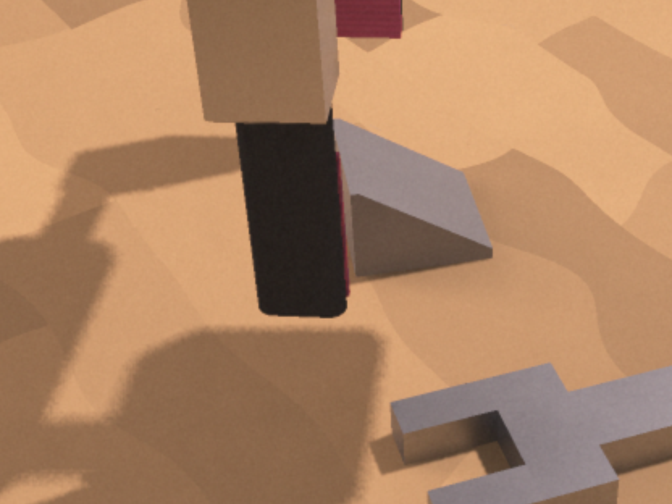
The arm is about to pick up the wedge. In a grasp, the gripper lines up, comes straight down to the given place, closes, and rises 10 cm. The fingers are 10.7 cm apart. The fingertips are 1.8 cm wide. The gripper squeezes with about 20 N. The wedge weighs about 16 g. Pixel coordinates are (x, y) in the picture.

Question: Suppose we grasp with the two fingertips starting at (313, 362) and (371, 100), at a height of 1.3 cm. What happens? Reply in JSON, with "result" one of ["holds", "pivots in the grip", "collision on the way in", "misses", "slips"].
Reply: {"result": "holds"}
